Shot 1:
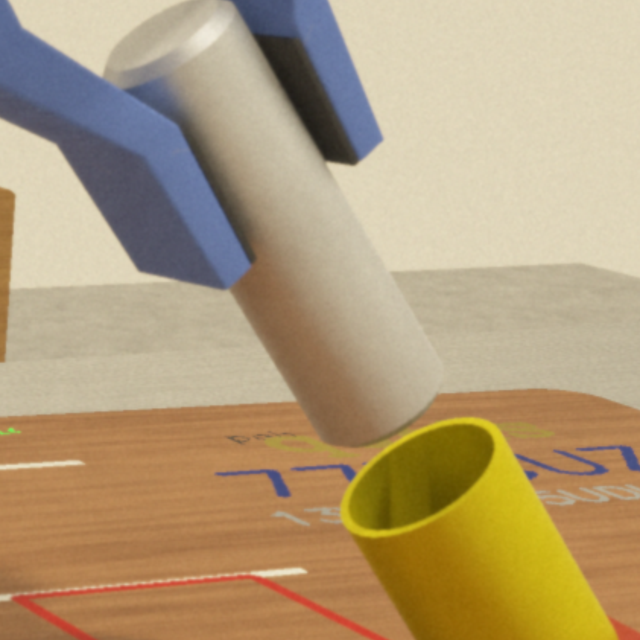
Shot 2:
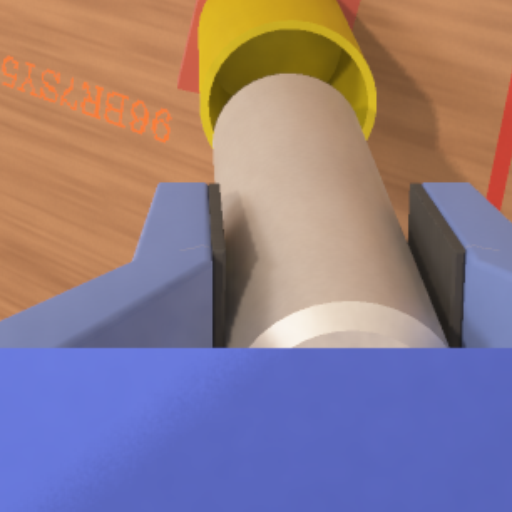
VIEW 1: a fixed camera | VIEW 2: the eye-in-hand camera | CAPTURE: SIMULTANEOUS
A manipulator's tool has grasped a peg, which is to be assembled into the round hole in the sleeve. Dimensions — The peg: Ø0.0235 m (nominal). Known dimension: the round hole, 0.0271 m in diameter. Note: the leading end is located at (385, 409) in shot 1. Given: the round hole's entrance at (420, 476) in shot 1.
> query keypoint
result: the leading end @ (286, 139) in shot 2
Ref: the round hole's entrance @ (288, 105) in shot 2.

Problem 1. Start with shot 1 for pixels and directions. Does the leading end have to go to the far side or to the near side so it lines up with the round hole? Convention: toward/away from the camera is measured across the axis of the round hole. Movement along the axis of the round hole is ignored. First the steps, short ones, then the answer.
Shot 1: leading end at (385, 409), round hole at (420, 476)
Shot 2: leading end at (286, 139), round hole at (288, 105)
Let g be the gap along the axis, d the offset away from shot 1's camera, and s the offset to the right in shot 1
s ≈ 0.6 mm
In shot 1 it looks 12.3 mm out along the axis: 0.88 g + 0.48 d = 12.3
In shot 2 it looks -1.6 mm across the axis (right is positive): -0.7 d - 0.72 s = -1.6
Solving: g = 13.1 mm, d = 1.7 mm
So: near side
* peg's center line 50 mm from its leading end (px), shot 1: (239, 164)
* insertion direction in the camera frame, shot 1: [0.48, 0.78, 0.41]
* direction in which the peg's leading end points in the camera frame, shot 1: [0.48, 0.77, 0.41]
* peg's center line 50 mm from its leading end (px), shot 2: (320, 293)
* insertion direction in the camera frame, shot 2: [0.00, -0.29, 0.96]
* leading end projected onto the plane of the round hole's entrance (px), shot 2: (280, 111)
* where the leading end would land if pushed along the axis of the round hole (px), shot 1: (421, 470)
